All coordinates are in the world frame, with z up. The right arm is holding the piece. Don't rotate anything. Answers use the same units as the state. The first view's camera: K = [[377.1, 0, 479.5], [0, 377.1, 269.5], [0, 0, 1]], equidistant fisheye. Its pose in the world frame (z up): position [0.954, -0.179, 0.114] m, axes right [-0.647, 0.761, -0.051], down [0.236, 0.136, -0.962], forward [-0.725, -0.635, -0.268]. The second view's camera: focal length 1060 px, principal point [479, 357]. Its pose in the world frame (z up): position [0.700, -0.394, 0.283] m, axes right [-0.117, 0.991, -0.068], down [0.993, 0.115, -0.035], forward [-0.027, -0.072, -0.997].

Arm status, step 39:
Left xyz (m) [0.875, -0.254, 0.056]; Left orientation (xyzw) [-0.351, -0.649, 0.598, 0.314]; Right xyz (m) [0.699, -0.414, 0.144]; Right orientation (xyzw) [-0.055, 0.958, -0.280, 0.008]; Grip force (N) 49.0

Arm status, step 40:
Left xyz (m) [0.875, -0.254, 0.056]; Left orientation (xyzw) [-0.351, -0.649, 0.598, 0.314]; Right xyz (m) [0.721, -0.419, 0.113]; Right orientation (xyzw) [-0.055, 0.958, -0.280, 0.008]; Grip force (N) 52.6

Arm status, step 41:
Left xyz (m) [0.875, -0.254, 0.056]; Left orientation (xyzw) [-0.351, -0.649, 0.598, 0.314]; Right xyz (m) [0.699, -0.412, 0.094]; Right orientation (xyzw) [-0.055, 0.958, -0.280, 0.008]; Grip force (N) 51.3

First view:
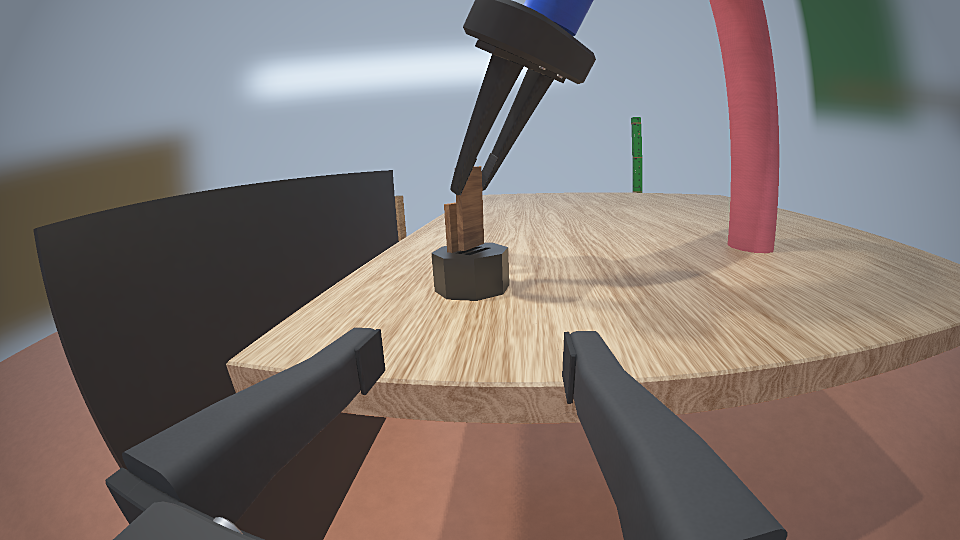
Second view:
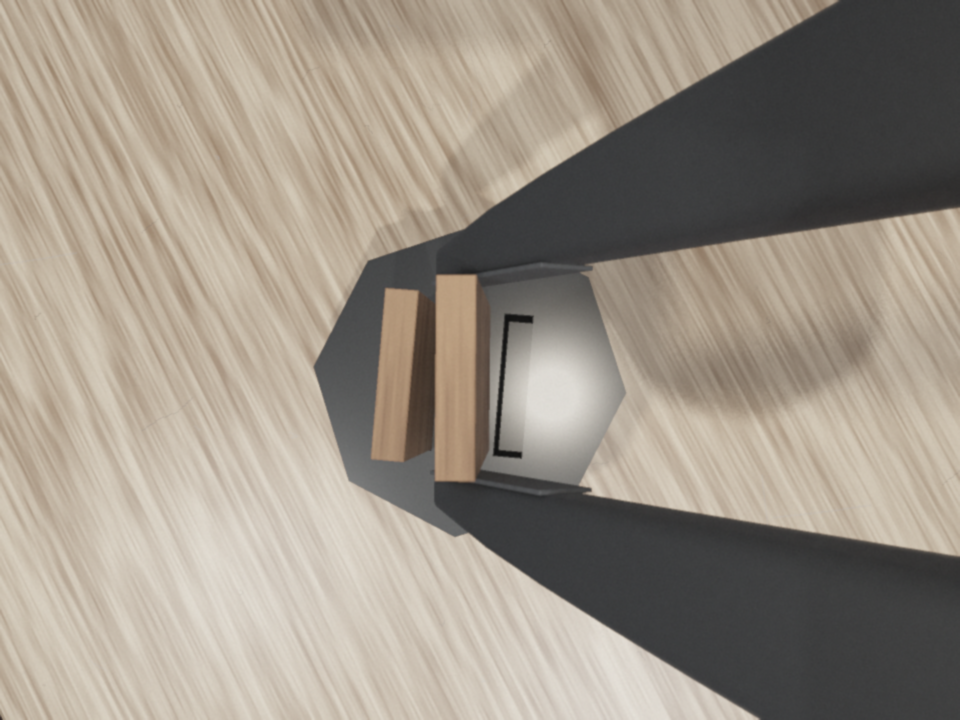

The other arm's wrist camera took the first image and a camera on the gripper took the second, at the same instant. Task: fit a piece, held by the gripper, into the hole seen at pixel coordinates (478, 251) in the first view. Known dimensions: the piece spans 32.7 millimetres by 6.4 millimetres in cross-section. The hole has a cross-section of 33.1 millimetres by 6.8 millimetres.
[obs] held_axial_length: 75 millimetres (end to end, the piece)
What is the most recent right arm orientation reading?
[-0.055, 0.958, -0.280, 0.008]

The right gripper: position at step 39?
[0.699, -0.414, 0.144]
